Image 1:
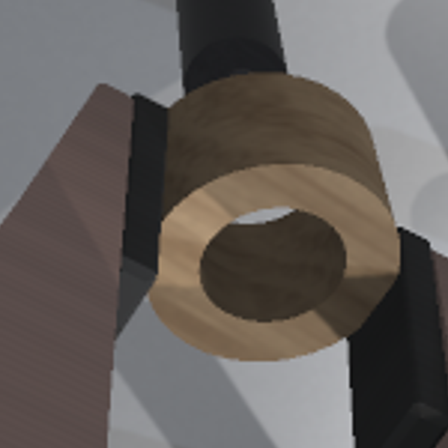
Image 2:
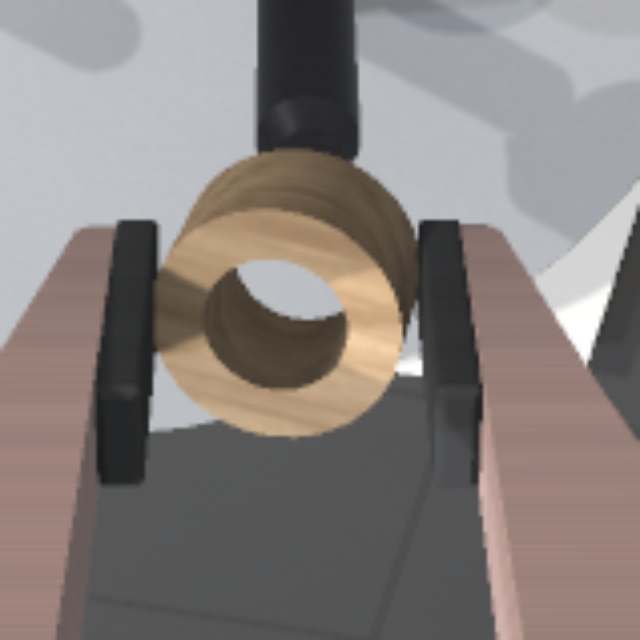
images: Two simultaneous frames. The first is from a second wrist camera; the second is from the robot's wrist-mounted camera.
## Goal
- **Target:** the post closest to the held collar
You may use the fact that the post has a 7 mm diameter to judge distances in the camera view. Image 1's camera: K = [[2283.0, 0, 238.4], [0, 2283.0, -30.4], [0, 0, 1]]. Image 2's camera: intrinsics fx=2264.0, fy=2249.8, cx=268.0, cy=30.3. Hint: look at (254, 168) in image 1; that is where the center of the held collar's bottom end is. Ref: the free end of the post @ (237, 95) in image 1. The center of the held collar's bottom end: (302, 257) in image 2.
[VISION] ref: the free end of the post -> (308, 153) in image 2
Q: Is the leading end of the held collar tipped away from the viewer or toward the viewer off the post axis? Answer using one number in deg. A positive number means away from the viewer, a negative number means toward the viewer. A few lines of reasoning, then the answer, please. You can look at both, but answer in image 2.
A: Leading end at (302, 257)
10 mm back along its center line: (271, 334)
If it were straight, that would be at (303, 363)
The difference has a component of 25.3 px toward the viewer
At about 13.51 px/mm, that's 25.3 / 13.51 = 1.9 mm
Its rear end leans asin(1.9 / 10) = 11° that way, so its leading end points away from the viewer
Answer: +11
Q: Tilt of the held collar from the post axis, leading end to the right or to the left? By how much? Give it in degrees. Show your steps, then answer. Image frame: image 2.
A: Leading end at (302, 257)
10 mm back along its center line: (271, 334)
If it were straight, that would be at (303, 363)
The difference has a component of 31.4 px to the left
At about 17.49 px/mm, that's 31.4 / 17.49 = 1.8 mm
Its rear end leans asin(1.8 / 10) = 10° that way, so its leading end points to the right
Answer: 10° right
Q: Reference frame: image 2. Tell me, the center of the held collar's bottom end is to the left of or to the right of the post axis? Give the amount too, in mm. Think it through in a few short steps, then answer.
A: Leading end at (302, 257), post at (308, 153)
Gap along the axis ≈ 11.2 mm
Pushed straight on, it lands at (301, 153)
Its miss has a component of 7.2 px to the left
Scale that way ≈ 15.32 px/mm
Offset = 7.2 / 15.32 = 0.5 mm
Answer: 0.5 mm left
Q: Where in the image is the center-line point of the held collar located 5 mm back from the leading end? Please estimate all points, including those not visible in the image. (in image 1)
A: (264, 222)
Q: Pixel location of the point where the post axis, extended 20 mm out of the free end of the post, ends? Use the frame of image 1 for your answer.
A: (256, 229)
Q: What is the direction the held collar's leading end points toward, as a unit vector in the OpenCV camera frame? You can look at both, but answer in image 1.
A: [-0.12, -0.55, 0.83]
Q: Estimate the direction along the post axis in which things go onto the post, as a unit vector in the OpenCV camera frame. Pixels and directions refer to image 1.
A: [-0.05, -0.32, 0.94]
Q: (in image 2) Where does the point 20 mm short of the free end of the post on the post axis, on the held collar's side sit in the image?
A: (311, 350)
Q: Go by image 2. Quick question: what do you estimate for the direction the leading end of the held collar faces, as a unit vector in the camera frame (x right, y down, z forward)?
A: [0.19, -0.35, 0.92]
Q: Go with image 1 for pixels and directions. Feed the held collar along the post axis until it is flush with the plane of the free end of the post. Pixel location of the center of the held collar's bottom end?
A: (244, 98)
